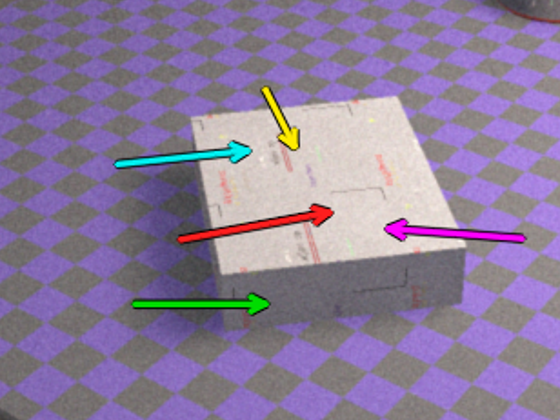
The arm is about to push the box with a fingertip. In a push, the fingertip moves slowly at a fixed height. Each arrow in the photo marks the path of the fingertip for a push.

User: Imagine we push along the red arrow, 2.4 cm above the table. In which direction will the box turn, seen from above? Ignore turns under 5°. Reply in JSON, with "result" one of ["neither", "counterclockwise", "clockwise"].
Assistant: {"result": "counterclockwise"}
